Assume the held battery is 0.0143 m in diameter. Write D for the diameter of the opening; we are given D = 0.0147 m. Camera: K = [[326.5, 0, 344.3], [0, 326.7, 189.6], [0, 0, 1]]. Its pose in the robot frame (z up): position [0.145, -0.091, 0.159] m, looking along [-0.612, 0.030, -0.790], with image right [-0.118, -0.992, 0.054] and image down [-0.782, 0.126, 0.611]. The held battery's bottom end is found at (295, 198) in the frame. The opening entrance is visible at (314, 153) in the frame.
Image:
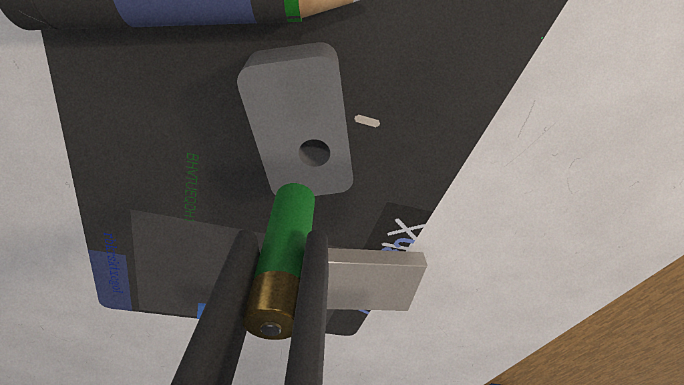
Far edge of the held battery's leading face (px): (294, 212)
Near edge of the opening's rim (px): (315, 139)
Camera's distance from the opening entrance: 15.2 cm

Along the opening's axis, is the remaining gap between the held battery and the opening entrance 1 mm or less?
No
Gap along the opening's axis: 36.2 mm
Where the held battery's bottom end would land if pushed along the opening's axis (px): (300, 147)

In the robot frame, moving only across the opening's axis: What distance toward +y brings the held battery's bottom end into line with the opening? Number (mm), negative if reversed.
-5.6

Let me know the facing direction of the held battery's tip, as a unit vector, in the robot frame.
[-0.01, -0.05, -1.00]

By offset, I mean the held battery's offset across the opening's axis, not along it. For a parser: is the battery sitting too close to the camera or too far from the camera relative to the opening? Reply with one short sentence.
It is too close to the camera.

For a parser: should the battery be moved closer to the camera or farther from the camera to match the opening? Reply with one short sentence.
It should be moved farther from the camera.

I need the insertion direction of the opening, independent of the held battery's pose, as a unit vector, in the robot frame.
[0.00, 0.00, -1.00]

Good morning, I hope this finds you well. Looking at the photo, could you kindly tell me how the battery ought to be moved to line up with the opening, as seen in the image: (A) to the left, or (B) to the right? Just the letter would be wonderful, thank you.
B

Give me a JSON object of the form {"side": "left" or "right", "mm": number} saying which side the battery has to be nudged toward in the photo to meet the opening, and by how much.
{"side": "right", "mm": 6.4}

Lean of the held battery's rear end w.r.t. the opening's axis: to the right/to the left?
Left
